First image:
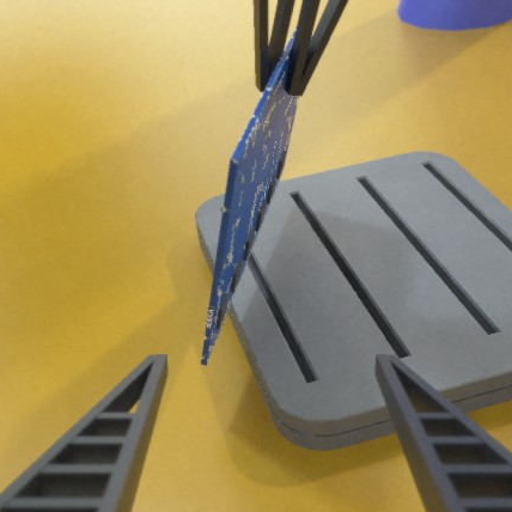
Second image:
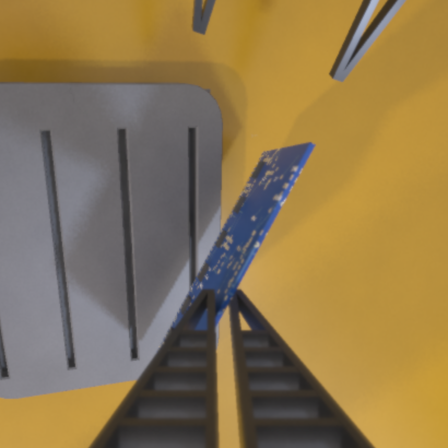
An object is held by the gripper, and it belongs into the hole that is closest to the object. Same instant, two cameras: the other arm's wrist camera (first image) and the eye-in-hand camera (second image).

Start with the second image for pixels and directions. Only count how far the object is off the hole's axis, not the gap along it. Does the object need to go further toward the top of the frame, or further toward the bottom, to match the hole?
Further toward the top

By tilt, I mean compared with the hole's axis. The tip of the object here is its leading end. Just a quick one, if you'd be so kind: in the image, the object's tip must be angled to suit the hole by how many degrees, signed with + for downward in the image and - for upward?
-11°

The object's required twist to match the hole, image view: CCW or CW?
CCW

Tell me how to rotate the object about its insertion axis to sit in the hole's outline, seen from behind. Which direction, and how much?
Counterclockwise, 30 degrees

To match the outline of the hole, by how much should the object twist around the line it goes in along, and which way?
Anticlockwise, 30°.

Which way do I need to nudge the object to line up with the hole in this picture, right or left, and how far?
Left, 2.9 mm

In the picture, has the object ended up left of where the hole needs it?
No

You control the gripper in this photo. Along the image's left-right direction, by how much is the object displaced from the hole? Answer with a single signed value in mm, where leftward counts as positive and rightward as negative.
-2.9 mm

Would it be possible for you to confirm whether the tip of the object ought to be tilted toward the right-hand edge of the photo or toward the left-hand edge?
It ought to be tilted toward the left-hand edge.

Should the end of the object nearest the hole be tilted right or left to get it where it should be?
left

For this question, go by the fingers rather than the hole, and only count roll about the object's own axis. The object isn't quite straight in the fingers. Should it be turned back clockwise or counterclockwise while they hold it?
It should be turned back counterclockwise, 28 degrees.

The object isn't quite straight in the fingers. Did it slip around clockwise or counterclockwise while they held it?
It slipped around clockwise, 28 degrees.
